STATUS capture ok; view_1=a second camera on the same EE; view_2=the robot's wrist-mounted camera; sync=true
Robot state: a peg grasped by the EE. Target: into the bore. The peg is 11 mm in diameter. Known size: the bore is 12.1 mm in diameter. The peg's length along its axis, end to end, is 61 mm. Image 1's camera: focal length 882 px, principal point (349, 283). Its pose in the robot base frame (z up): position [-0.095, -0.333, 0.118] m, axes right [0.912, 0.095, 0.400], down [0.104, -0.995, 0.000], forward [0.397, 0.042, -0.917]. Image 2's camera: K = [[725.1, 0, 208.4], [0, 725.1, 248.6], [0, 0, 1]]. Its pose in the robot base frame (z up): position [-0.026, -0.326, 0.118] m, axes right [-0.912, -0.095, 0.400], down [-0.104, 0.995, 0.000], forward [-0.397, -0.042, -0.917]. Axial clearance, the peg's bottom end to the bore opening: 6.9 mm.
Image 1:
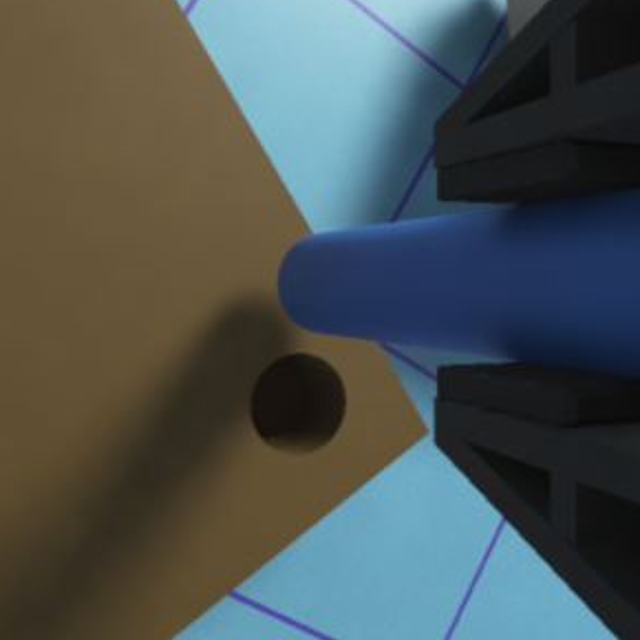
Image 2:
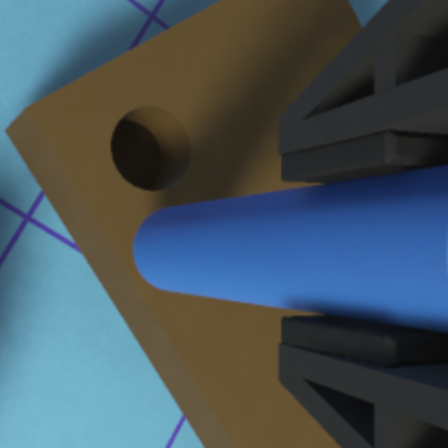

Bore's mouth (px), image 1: (299, 404)
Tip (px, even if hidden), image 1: (320, 283)
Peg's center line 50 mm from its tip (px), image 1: (634, 283)
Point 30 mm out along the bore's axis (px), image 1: (419, 447)
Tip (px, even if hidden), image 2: (169, 249)
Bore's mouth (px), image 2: (151, 148)
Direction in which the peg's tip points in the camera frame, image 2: [-0.40, 0.00, 0.92]
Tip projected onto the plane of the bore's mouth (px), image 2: (152, 249)
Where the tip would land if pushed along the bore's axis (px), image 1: (298, 283)
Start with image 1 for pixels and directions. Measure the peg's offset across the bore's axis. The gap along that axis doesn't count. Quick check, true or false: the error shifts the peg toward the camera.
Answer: True
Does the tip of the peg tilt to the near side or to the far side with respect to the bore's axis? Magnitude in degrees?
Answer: 0.0 degrees
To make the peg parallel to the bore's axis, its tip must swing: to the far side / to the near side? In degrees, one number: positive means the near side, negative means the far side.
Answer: 0.0
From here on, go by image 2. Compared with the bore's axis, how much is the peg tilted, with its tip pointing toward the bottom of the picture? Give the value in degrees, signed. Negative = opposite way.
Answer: 0.0
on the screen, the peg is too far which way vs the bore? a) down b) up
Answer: a
